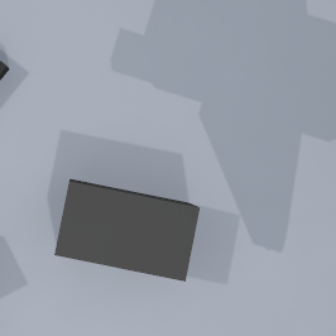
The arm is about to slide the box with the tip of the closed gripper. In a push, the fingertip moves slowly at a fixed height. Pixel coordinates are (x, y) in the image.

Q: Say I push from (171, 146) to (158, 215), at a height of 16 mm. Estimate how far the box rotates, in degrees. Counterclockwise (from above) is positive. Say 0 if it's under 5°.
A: -15

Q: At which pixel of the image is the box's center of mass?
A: (124, 227)

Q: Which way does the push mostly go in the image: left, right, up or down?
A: down
